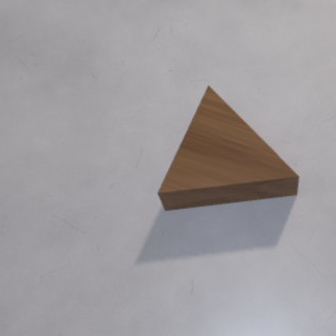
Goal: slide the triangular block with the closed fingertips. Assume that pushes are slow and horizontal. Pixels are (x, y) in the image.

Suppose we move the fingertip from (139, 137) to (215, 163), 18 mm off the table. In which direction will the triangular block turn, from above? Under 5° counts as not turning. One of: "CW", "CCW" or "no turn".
CCW
